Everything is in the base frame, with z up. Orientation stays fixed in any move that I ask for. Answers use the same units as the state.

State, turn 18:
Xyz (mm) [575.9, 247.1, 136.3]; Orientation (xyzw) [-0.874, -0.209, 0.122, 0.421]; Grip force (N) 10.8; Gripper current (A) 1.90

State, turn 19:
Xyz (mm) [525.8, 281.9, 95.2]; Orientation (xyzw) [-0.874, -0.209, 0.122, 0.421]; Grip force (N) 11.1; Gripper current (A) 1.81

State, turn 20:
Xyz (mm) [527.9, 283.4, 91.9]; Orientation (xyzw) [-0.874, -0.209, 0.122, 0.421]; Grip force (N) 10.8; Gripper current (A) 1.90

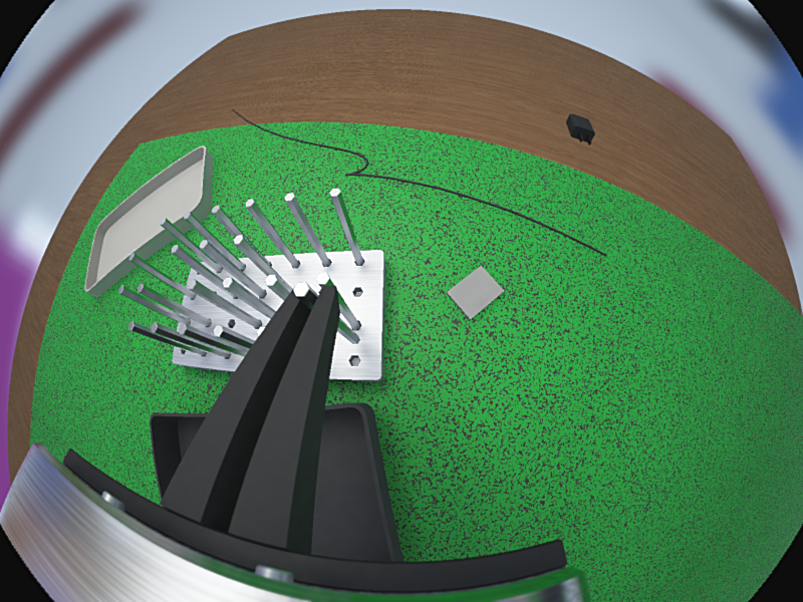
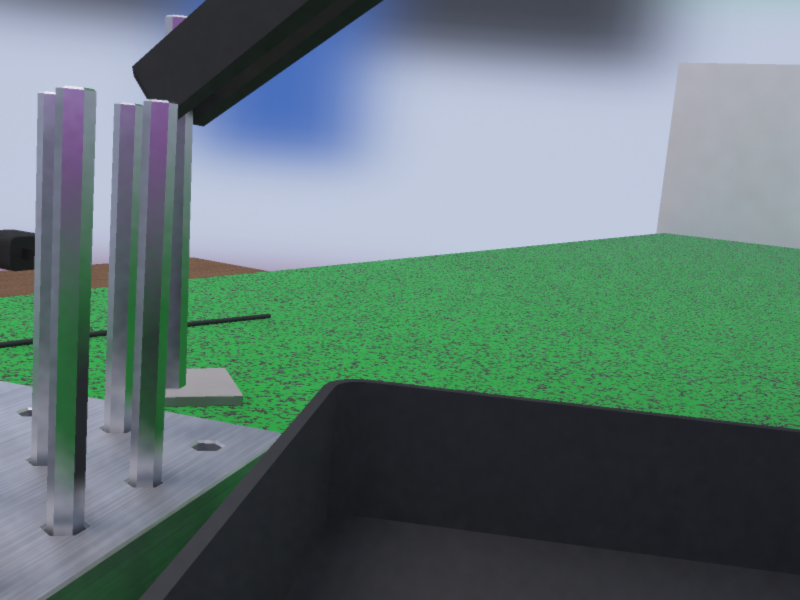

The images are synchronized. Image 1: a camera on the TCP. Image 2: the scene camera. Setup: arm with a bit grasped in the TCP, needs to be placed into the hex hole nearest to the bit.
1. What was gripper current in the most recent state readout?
1.90 A

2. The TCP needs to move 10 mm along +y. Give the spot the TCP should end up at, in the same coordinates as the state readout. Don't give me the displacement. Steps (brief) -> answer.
Now at [527.9, 283.4, 91.9]
Move by [0.0, 10.0, 0.0]
x: 527.9 + 0.0 = 527.9
y: 283.4 + 10.0 = 293.4
z: 91.9 + 0.0 = 91.9
So: [527.9, 293.4, 91.9]
